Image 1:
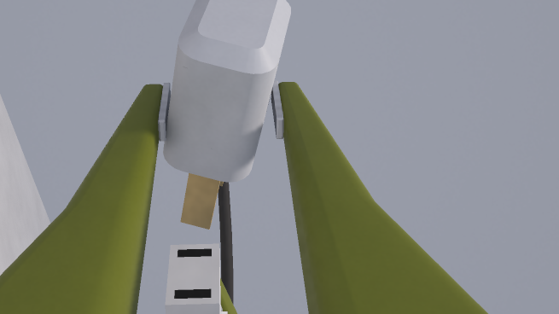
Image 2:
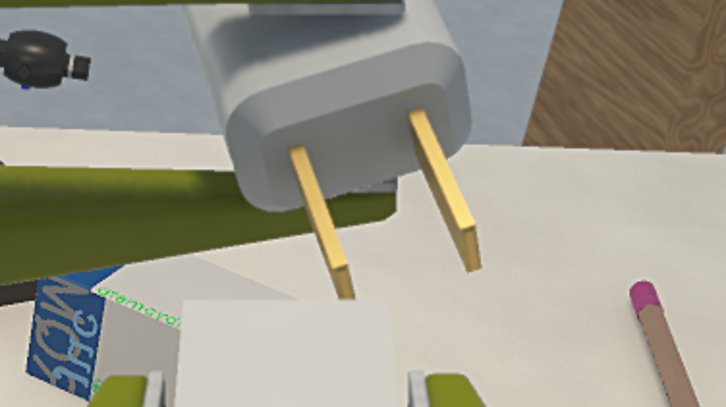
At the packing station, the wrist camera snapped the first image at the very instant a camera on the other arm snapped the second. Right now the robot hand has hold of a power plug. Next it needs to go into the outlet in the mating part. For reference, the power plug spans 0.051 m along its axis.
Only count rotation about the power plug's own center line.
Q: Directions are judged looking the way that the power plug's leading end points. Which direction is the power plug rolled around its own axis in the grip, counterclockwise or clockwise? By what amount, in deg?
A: Clockwise, 13°
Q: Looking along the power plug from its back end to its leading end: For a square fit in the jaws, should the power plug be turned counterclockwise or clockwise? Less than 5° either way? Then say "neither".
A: Counterclockwise
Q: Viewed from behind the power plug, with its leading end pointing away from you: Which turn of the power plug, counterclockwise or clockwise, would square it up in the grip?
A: Counterclockwise
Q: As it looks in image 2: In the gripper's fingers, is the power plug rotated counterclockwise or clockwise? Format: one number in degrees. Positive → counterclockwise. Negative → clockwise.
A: 13
